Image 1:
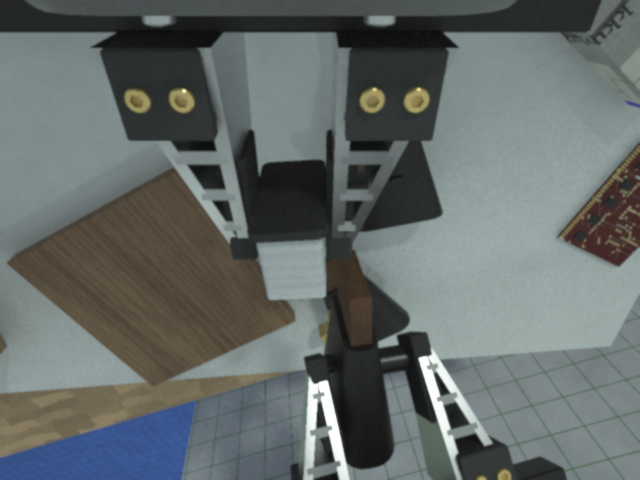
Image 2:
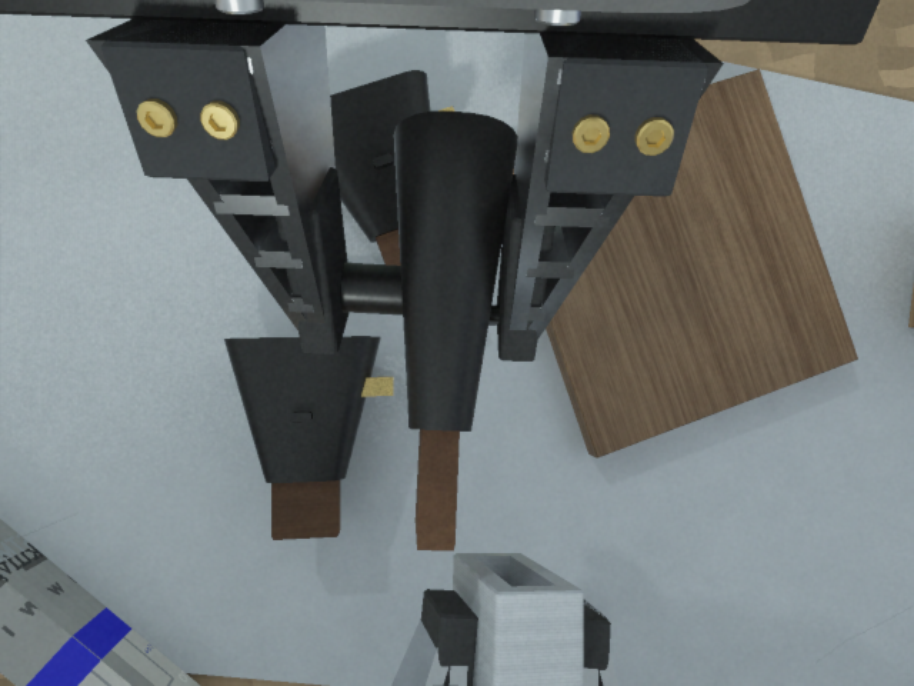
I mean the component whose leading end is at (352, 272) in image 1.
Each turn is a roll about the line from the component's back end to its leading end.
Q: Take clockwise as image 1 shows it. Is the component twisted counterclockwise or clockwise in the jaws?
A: clockwise
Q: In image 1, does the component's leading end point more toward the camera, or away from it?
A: toward
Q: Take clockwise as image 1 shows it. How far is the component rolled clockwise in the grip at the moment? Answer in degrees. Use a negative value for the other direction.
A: 4.7
